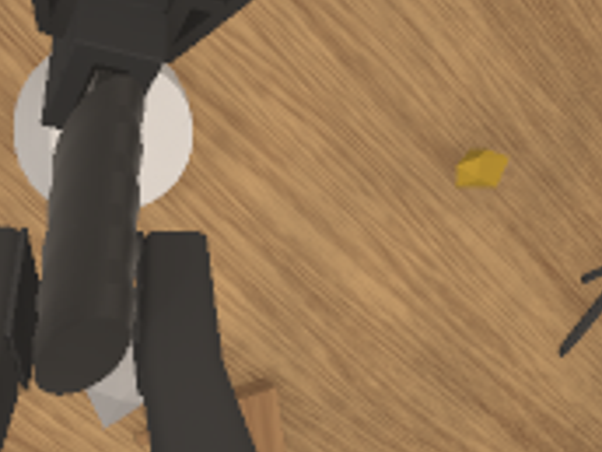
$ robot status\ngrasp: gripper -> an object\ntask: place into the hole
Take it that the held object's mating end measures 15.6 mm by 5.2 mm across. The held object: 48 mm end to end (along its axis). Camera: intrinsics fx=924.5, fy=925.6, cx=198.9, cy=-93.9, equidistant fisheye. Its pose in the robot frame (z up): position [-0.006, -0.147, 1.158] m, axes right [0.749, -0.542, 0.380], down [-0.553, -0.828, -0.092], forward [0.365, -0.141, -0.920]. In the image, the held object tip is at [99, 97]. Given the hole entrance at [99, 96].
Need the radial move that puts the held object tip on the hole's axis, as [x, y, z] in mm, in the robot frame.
[-0.1, -0.1, -0.2]

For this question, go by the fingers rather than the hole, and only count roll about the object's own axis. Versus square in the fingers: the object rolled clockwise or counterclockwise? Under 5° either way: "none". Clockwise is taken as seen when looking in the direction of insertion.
Clockwise

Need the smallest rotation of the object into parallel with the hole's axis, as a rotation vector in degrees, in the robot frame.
[0, 0, 0]

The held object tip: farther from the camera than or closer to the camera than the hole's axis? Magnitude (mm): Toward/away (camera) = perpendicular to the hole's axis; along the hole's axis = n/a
0.3 mm closer

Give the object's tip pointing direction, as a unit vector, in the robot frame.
[0.64, 0.44, -0.63]

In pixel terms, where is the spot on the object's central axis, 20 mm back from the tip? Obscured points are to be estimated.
[91, 198]

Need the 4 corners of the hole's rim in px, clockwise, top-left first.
[95, 64], [129, 72], [103, 124], [71, 117]

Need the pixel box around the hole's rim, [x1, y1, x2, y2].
[71, 64, 129, 124]

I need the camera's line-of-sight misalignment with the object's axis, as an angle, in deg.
53

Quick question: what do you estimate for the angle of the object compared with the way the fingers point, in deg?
8

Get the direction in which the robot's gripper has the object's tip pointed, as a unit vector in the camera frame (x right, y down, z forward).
[0.00, -0.66, 0.75]

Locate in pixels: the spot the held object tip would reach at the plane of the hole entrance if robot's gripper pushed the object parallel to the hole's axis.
[99, 95]

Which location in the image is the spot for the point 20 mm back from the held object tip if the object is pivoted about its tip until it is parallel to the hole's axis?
[91, 198]
